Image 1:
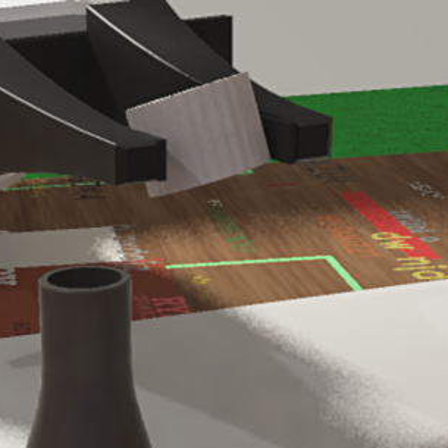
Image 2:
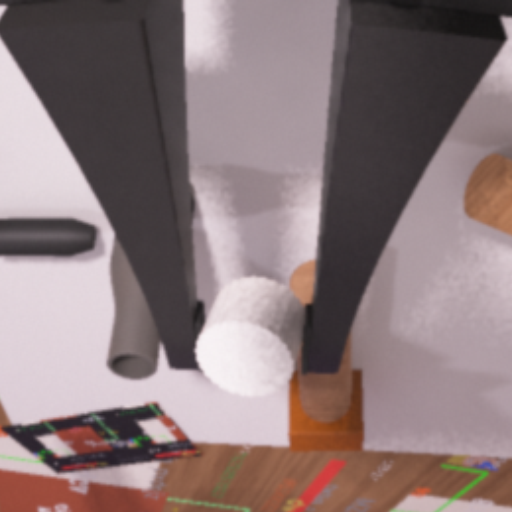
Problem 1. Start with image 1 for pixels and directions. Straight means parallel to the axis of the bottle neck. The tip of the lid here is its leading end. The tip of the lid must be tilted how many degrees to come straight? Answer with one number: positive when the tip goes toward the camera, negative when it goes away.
-9.3°
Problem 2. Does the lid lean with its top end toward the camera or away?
away
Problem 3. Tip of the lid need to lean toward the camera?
No
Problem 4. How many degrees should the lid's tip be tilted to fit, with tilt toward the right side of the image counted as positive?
-15.2°
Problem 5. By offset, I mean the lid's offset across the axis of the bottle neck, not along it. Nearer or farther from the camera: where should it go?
nearer
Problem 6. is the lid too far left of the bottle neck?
no
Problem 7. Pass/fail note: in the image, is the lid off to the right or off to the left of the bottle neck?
Off to the right
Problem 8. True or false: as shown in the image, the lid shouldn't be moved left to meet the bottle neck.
False
